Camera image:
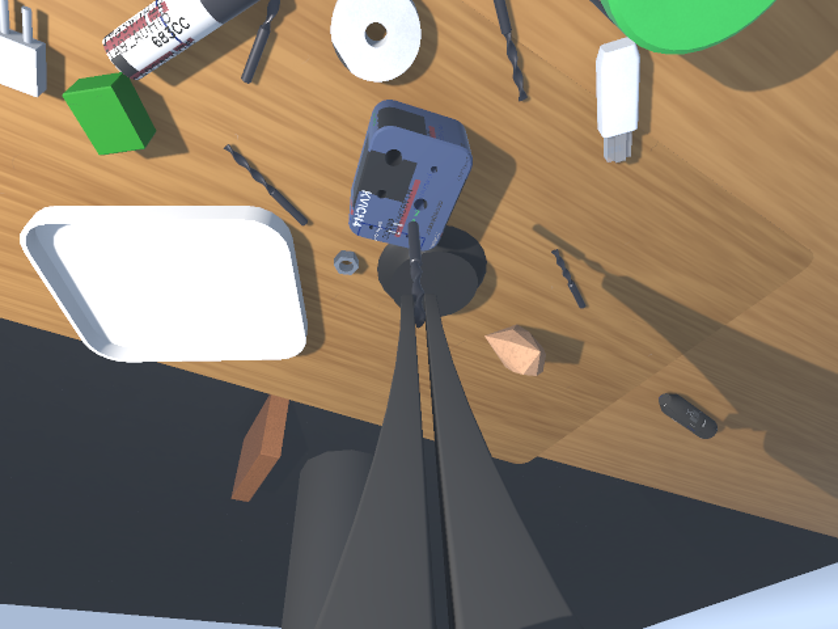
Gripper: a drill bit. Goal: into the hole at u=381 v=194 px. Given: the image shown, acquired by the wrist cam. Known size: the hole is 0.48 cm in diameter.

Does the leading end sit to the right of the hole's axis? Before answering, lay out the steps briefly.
Leading end at (413, 225), hole at (381, 194)
Gap along the axis ≈ 42.2 mm
Pushed straight in, it lands at (409, 171)
Its miss has a component of 28.0 px to the right
Scale that way ≈ 2.13 px/mm
Offset = 28.0 / 2.13 = 13.1 mm
Answer: Yes
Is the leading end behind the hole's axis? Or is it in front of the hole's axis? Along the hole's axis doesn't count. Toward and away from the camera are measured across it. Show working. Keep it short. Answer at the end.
Leading end at (413, 225), hole at (381, 194)
Gap along the axis ≈ 42.2 mm
Pushed straight in, it lands at (409, 171)
Its miss has a component of 21.7 px toward the viewer
Scale that way ≈ 1.91 px/mm
Offset = 21.7 / 1.91 = 11.4 mm
Answer: In front
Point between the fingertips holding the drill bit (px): (418, 300)
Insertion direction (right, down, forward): [-0.05, -0.72, 0.69]
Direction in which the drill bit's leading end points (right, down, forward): [-0.05, -0.72, 0.69]
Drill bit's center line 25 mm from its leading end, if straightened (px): (416, 264)
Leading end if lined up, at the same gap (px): (382, 248)
